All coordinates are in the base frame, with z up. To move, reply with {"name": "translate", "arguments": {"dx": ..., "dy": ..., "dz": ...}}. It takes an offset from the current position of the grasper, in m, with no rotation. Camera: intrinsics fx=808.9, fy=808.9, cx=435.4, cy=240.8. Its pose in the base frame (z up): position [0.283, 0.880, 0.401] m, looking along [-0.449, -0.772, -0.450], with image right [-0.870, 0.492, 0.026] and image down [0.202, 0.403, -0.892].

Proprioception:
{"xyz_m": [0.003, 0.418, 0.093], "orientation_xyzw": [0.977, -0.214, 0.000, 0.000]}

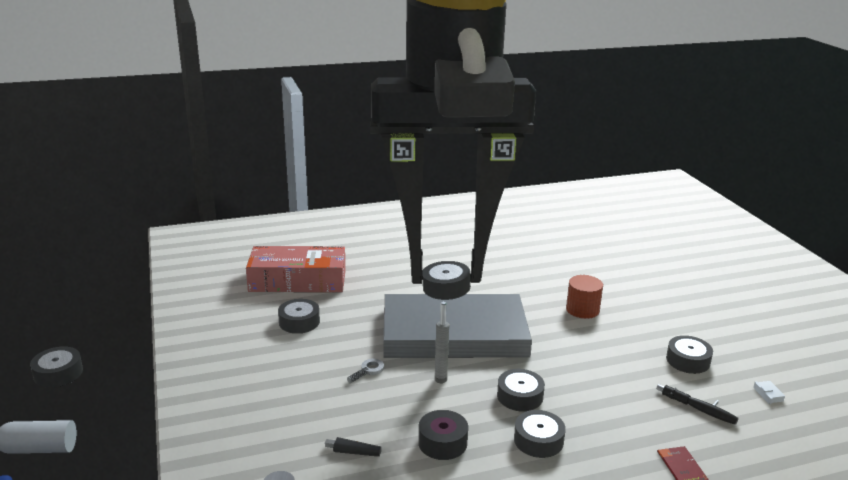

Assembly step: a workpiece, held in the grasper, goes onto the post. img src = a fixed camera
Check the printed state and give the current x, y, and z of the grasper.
[0.003, 0.418, 0.093]

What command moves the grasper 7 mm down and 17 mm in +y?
{"name": "translate", "arguments": {"dx": 0.000, "dy": 0.017, "dz": -0.007}}
